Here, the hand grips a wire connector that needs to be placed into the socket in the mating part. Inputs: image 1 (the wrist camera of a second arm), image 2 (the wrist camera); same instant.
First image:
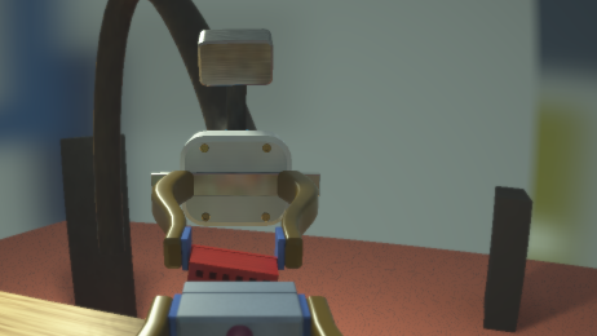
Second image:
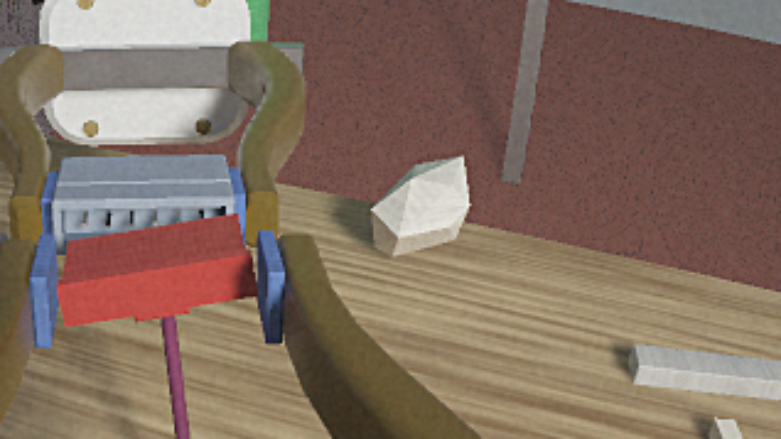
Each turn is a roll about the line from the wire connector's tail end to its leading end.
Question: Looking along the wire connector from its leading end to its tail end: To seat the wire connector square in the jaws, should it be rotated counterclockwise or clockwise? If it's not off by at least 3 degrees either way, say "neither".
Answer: counterclockwise
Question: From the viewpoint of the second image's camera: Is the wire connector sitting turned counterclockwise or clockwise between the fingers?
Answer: counterclockwise
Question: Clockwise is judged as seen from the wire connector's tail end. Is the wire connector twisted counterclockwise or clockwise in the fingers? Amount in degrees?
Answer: counterclockwise, 9 degrees
